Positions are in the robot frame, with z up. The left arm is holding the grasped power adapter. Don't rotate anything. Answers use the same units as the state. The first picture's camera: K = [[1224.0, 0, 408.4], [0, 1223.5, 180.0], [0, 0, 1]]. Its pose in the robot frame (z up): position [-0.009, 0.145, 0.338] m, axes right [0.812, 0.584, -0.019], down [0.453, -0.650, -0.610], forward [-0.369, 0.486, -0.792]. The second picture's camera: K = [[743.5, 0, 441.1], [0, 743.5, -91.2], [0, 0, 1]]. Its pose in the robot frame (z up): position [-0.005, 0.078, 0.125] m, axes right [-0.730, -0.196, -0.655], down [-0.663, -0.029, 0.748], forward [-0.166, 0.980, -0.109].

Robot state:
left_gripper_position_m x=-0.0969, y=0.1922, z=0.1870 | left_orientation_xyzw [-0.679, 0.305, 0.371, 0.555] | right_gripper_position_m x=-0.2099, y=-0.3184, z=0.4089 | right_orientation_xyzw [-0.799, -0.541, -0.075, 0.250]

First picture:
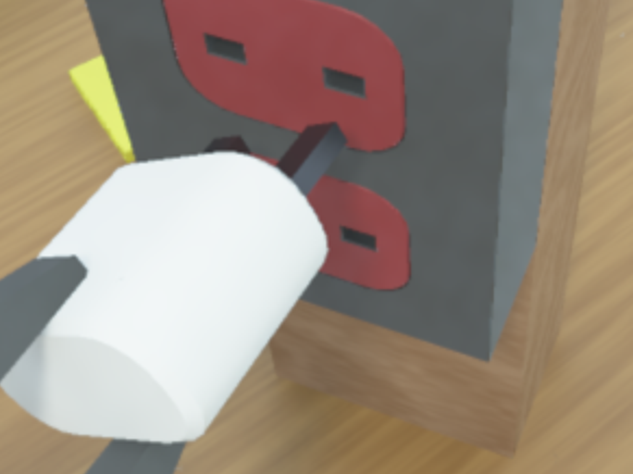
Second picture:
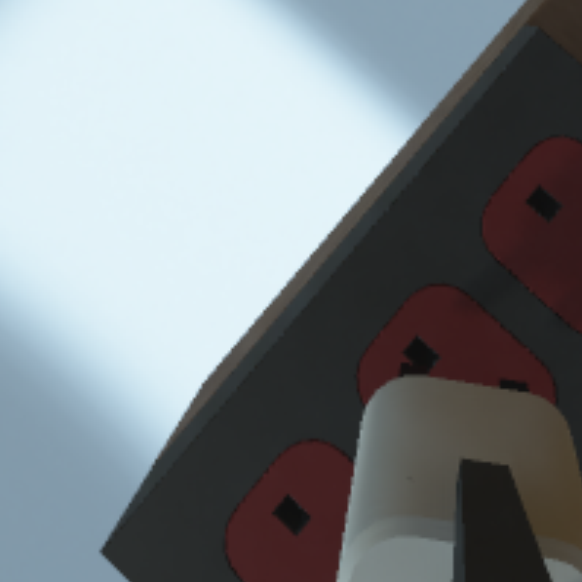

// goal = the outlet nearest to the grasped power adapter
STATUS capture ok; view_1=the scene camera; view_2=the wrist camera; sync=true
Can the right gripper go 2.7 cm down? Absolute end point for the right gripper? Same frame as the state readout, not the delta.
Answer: x=-0.2099, y=-0.3184, z=0.3819
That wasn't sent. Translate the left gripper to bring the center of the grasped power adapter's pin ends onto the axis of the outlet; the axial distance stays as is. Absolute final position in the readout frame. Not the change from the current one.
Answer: x=-0.1004, y=0.1913, z=0.1926
